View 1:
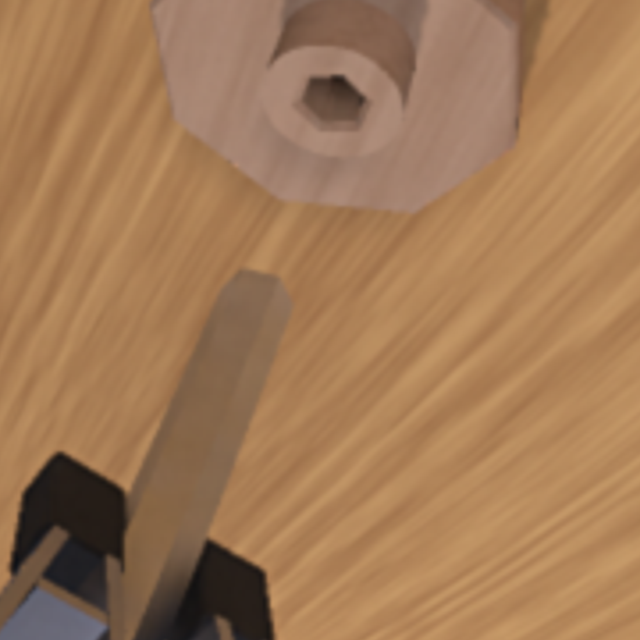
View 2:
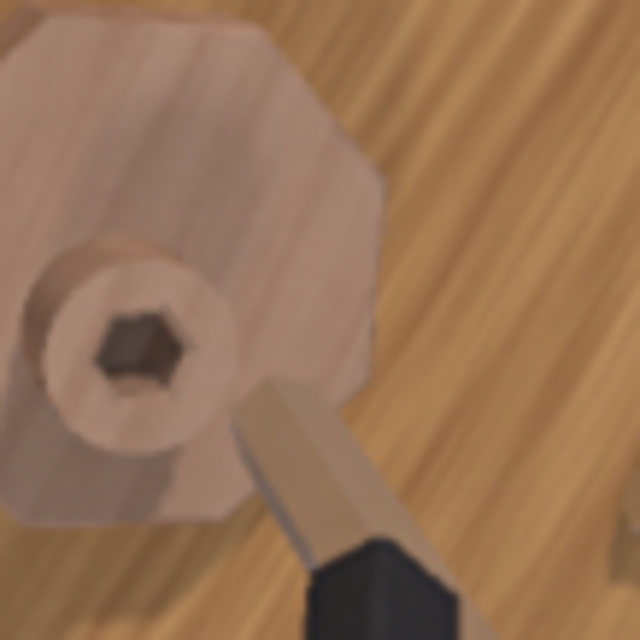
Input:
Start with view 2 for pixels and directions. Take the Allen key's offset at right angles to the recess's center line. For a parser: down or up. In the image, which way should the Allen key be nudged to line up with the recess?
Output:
down
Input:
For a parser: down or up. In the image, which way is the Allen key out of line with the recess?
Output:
up
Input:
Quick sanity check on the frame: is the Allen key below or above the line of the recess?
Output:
Above
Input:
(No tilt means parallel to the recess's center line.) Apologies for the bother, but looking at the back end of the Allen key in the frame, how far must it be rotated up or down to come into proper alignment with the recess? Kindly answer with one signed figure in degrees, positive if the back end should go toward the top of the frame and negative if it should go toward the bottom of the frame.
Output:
+9.5°
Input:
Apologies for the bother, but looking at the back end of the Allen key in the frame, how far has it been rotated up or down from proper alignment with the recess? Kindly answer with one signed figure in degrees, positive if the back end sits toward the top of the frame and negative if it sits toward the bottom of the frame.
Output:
-9.5°
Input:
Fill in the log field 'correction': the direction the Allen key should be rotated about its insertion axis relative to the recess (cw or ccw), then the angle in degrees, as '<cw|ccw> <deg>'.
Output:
ccw 18.2
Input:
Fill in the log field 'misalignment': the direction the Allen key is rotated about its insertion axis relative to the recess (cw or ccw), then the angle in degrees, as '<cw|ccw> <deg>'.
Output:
cw 18.2
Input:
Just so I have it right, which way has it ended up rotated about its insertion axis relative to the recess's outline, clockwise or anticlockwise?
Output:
Clockwise
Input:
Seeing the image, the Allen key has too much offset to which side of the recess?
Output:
The right
